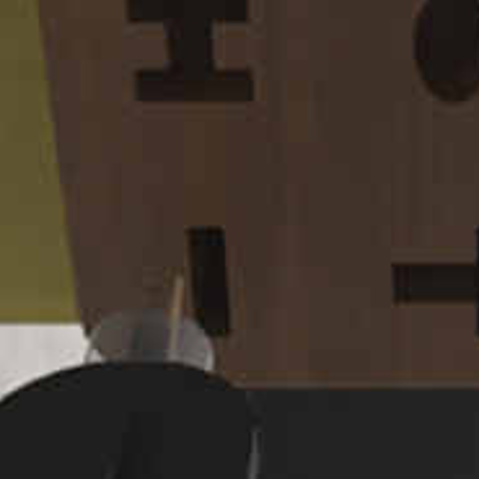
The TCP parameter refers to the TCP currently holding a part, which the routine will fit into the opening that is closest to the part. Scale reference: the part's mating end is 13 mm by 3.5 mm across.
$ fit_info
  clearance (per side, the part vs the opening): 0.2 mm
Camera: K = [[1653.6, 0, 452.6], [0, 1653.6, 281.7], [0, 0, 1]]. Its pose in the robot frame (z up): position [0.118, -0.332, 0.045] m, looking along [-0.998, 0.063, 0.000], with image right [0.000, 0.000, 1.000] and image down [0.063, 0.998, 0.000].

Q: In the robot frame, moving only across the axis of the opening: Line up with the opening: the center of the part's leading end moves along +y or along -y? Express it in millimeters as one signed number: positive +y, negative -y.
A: -1
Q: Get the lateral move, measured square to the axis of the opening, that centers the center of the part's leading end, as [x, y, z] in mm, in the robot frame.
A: [0.5, -0.9, 4.1]
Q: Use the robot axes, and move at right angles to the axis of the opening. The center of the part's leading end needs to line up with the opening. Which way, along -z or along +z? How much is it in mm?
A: +z, 4 mm
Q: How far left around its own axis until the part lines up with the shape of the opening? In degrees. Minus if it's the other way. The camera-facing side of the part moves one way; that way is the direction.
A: +9
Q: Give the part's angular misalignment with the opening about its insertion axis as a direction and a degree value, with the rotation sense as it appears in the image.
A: clockwise 9 deg
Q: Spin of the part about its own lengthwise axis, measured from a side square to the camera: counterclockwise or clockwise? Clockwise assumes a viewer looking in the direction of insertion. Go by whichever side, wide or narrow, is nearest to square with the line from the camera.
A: Counterclockwise
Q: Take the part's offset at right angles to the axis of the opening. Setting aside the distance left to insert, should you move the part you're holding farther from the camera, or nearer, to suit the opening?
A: Nearer
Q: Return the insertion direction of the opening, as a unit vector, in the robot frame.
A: [-0.90, -0.44, 0.00]
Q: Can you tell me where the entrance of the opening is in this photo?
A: [209, 283]
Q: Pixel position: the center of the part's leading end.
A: [161, 326]
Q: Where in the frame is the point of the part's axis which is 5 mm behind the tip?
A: [155, 352]
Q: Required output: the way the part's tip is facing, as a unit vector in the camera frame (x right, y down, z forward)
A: [-0.04, -0.49, 0.87]
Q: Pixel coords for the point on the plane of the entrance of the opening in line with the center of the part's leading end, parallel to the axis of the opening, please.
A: [171, 291]
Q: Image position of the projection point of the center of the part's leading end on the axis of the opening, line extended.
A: [200, 317]
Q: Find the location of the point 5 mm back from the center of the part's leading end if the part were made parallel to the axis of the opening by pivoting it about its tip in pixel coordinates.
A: [153, 352]
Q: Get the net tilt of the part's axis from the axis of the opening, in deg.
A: 2°
